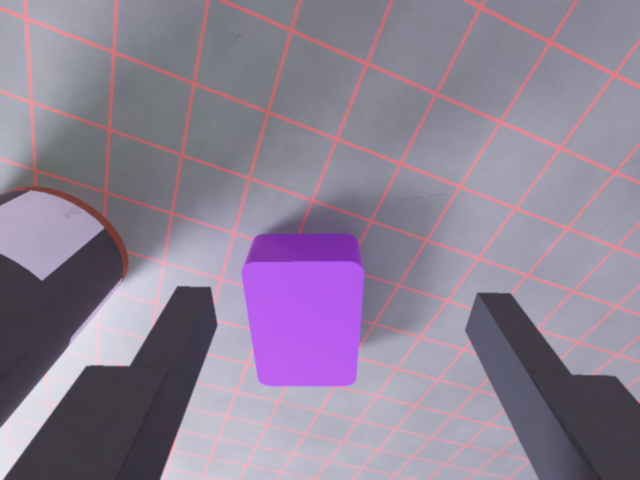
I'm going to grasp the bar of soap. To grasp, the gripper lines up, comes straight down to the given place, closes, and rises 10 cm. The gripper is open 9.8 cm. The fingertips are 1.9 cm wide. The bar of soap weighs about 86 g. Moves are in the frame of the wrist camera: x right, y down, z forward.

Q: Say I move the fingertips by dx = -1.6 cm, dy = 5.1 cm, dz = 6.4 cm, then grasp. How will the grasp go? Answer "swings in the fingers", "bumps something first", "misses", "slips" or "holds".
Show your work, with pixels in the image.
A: Open fingertips: [222, 371] and [391, 374]
Their height above the table: 1.5 cm
Way in: clear.
The fingers overlap it by 0.9 cm from their tips.
Width at the pads: 5.3 cm
Once gripped, the pads press on it head-on.
Weight: about 86 g
Center of mass: [306, 314], 3.9 cm horizontally from the middle of where it's gripped
The pads can hold that.
Answer: holds

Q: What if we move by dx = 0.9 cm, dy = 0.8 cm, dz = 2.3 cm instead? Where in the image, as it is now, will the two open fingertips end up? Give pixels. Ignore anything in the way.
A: [251, 313] and [467, 317]

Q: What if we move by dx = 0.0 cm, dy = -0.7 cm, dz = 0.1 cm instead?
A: [216, 284] and [468, 290]

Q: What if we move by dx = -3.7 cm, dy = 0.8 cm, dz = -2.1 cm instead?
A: [79, 341] and [384, 347]
